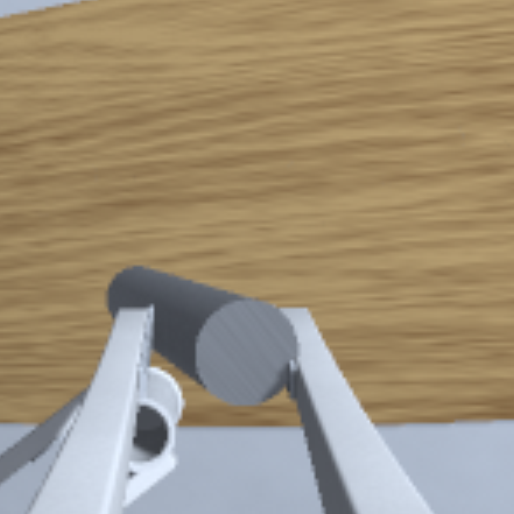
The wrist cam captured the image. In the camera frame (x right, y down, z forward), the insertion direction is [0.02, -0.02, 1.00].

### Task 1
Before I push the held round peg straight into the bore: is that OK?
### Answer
No. Swing the held round peg's back end 14° to the left, pivoting on its leading end. Move the held round peg 1 mm to the left and 40 mm toward the bottom of the picture. Then guide it straight in.
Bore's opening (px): (136, 434)
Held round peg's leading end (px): (137, 298)
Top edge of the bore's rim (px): (136, 405)
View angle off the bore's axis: 15°
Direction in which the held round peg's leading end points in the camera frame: [-0.22, -0.02, 0.98]
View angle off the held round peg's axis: 11°
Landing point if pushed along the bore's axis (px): (140, 295)
